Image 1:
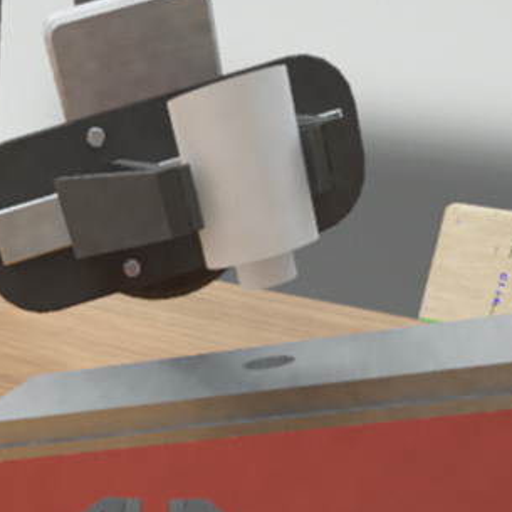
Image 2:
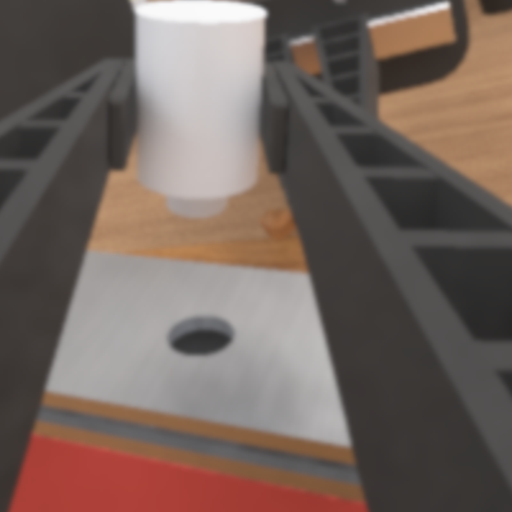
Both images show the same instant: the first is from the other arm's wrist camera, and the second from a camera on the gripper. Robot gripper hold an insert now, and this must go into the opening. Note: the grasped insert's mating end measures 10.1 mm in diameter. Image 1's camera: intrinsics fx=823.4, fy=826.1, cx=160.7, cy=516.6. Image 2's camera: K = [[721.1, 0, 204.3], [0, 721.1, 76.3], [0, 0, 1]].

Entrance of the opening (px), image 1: x=268, y=362
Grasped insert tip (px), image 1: x=268, y=282
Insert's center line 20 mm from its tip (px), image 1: x=243, y=165
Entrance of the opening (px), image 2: x=200, y=335
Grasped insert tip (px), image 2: x=196, y=205
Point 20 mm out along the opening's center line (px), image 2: x=190, y=217
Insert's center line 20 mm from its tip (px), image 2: x=198, y=88
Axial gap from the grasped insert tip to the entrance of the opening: 16.7 mm
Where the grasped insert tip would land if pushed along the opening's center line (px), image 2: x=203, y=294
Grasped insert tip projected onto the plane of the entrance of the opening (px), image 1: x=280, y=374

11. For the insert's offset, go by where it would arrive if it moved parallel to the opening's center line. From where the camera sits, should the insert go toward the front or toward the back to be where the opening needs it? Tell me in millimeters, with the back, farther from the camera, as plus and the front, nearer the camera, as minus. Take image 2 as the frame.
-11.6 mm

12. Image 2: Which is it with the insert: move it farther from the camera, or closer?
Move it closer to the camera, 11.6 mm.

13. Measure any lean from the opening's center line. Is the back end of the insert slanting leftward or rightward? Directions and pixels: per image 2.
It slants rightward.

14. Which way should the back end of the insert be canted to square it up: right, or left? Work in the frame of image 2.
It should be canted left.
